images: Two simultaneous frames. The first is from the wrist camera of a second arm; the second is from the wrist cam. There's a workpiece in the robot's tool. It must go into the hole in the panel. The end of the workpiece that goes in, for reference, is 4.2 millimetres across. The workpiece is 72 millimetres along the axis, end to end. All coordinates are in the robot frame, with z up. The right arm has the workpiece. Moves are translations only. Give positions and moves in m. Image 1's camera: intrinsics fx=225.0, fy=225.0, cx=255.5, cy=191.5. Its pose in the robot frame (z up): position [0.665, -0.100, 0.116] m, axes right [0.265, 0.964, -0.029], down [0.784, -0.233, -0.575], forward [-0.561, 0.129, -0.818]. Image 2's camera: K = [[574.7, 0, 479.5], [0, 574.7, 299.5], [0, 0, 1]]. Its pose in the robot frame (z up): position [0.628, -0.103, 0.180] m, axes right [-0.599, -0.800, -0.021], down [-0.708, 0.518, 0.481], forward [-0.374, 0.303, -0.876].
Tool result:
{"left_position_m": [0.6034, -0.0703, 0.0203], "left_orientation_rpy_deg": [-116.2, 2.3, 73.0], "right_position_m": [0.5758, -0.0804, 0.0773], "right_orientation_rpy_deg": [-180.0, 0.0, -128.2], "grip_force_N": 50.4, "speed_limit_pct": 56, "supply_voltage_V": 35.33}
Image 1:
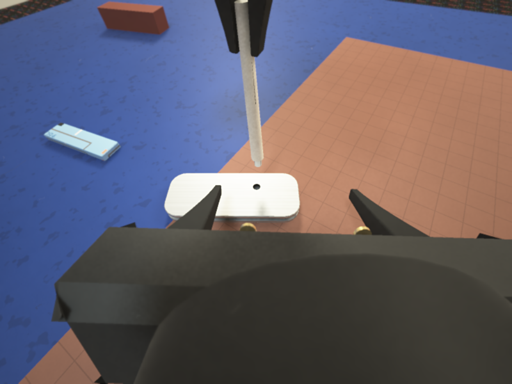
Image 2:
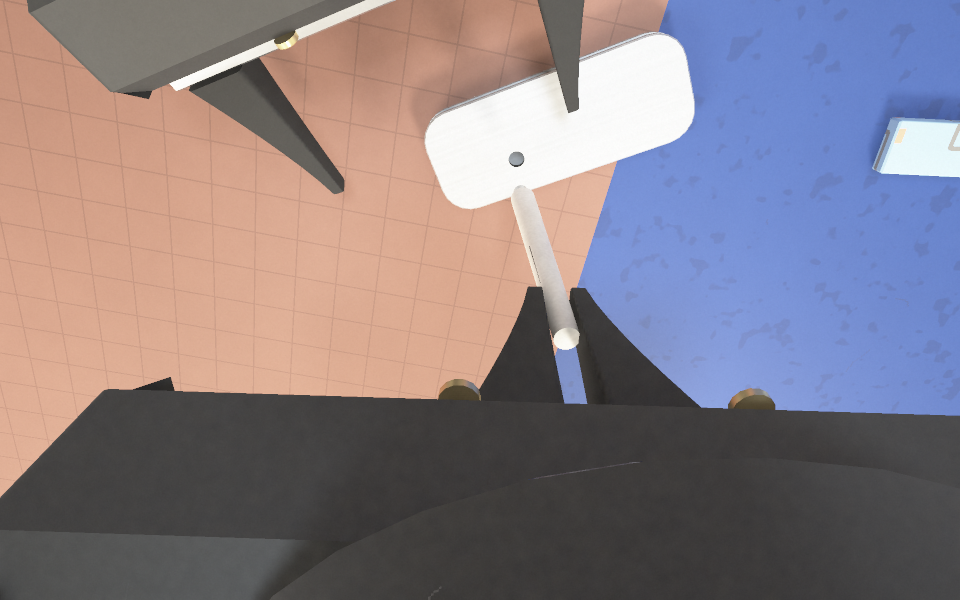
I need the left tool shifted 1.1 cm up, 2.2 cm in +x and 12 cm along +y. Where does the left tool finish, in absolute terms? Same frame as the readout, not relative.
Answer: [0.6254, 0.0497, 0.0313]

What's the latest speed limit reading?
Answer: 56%
